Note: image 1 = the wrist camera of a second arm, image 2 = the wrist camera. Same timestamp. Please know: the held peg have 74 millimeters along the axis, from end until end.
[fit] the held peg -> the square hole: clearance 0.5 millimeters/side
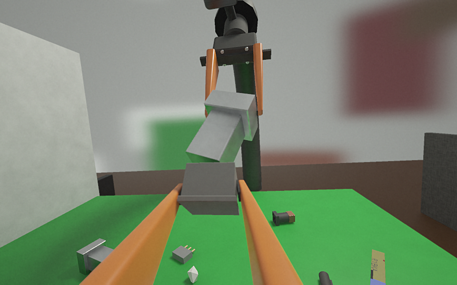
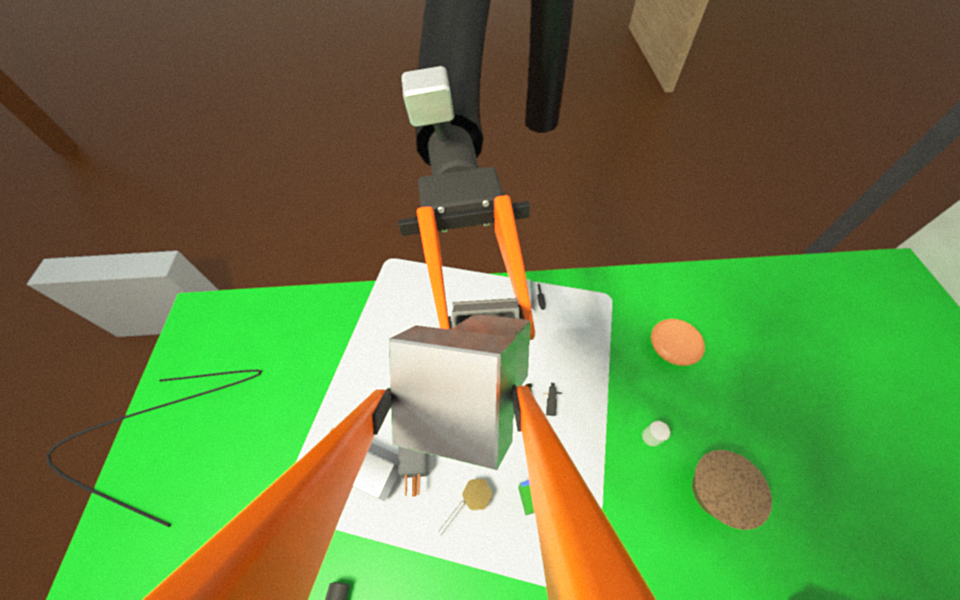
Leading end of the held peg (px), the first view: [206, 165]
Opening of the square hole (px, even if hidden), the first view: [214, 172]
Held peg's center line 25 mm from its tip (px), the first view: [218, 143]
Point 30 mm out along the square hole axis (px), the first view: [216, 143]
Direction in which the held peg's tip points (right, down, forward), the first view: [-0.38, 0.77, -0.52]
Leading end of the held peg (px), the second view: [500, 345]
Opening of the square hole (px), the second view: [487, 342]
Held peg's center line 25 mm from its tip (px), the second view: [485, 360]
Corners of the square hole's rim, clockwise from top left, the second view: [455, 315], [515, 312], [518, 369], [459, 373]
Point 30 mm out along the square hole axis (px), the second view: [487, 358]
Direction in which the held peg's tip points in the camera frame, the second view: [0.35, -0.18, 0.92]
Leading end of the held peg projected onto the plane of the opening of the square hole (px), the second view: [500, 342]
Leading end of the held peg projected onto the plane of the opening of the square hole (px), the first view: [205, 172]
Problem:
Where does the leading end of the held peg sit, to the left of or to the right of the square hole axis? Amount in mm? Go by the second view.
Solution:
7 mm right
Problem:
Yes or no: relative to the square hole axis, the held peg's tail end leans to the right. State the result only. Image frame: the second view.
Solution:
No
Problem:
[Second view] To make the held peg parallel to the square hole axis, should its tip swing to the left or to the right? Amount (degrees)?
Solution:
20.2° left
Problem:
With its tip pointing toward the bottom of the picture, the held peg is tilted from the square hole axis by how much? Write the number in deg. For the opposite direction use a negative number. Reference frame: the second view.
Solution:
-3.4
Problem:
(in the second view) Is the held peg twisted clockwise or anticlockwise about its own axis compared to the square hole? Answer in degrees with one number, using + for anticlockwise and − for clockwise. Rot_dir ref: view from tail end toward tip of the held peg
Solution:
-5.4
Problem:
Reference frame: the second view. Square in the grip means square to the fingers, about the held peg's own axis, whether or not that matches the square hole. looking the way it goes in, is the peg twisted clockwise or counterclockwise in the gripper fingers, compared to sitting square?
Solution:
clockwise
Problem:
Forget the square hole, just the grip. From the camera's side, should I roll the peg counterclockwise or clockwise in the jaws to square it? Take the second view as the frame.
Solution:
counterclockwise
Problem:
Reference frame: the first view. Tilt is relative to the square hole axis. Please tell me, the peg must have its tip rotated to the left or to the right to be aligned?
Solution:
To the right.
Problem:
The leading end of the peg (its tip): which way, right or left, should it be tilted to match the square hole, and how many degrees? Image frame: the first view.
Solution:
Right, 20.4°
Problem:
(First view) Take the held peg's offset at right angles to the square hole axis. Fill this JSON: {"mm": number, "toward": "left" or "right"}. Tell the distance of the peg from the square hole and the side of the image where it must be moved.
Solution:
{"mm": 7, "toward": "right"}
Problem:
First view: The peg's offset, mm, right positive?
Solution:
-7 mm
